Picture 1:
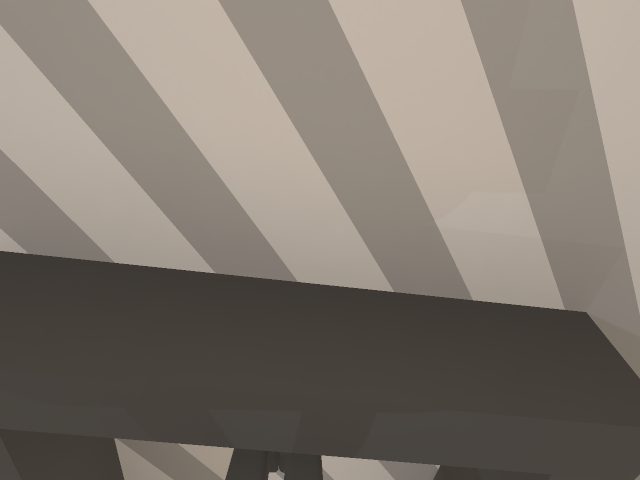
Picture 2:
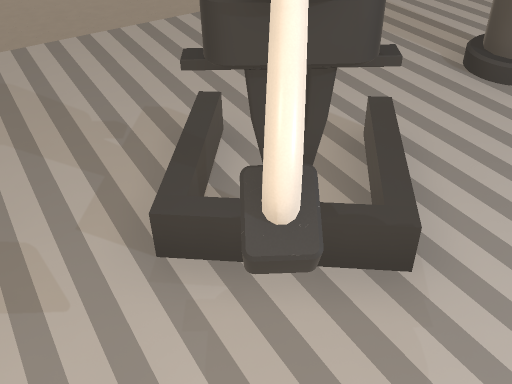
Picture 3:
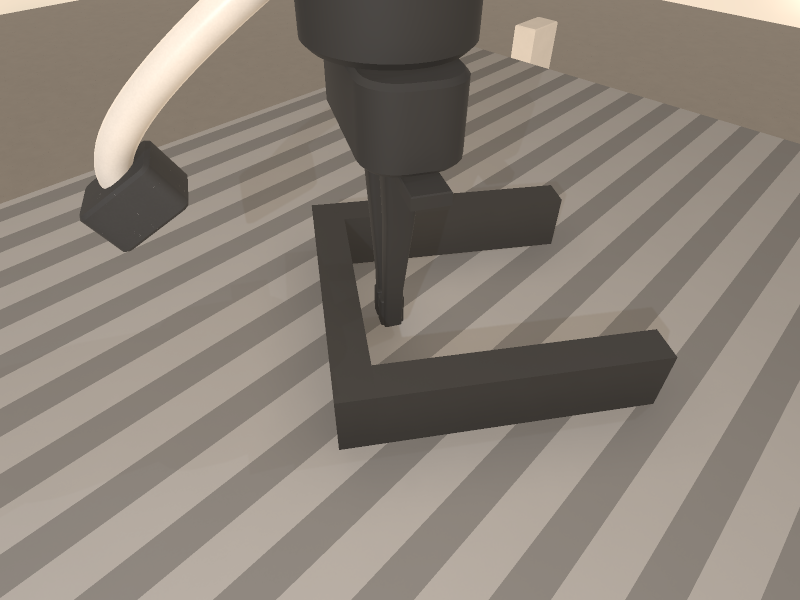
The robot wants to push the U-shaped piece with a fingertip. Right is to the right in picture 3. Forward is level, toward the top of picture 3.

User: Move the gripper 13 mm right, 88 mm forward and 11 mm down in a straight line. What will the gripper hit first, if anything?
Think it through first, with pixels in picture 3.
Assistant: Path of the gripper's tip: (388, 314) to (410, 237)
Height above the table: 9 mm to -2 mm
After 49 mm, a finger hits the U-shaped piece at (401, 213).
Answer: The U-shaped piece
